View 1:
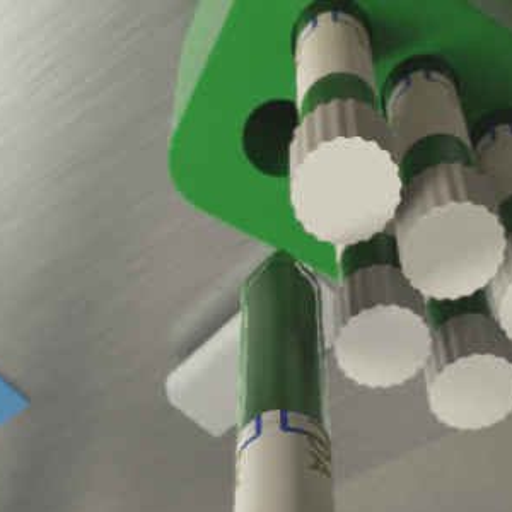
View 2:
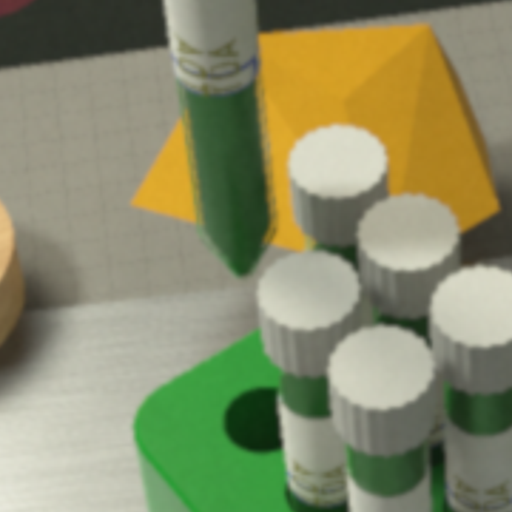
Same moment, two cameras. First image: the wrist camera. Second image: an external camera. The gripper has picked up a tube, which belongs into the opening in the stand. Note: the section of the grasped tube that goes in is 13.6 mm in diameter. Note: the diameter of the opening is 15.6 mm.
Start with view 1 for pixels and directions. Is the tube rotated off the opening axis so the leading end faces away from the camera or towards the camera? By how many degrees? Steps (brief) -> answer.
Leading end at (281, 258)
50 mm back along its center line: (283, 442)
If it were straight, that would be at (283, 442)
The difference has a component of 0.0 px away from the camera
At about 5.35 px/mm, that's 0.0 / 5.35 = 0.0 mm
Its back end leans asin(0.0 / 50) = 0° that way
=> 0°

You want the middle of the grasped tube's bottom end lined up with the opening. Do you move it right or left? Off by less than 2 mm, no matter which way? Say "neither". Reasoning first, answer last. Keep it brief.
Leading end at (281, 258), opening at (280, 139)
Gap along the axis ≈ 43.4 mm
Pushed straight in, it lands at (279, 143)
Its miss has a component of 0.3 px left
Scale that way ≈ 4.89 px/mm
Offset = 0.3 / 4.89 = 0.1 mm
=> neither

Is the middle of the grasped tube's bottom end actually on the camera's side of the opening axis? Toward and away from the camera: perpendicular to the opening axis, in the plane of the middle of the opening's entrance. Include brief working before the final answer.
View 1: leading end at (281, 258), opening at (280, 139)
View 2: leading end at (243, 272), opening at (264, 419)
Let g be the gap along the axis, d the offset away from view 1's camera, and s the offset to the right in view 1
s ≈ -0.1 mm
In view 1 it looks 18.7 mm out along the axis: 0.41 g + 0.91 d = 18.7
In view 2 it looks 25.7 mm out along the axis: 0.6 g - 0.68 d - 0.42 s = 25.7
Solving: g = 43.7 mm, d = 0.8 mm
=> no

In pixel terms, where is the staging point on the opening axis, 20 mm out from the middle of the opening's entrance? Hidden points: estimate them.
(280, 187)

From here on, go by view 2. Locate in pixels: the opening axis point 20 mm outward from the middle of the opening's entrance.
(256, 352)

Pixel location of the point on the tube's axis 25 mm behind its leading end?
(231, 175)

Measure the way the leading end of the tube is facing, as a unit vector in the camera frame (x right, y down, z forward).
[0.04, 0.66, 0.75]

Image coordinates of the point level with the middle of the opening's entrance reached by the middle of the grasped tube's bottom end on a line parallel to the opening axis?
(262, 422)

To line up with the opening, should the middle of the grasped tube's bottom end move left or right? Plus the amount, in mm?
0.5 mm right
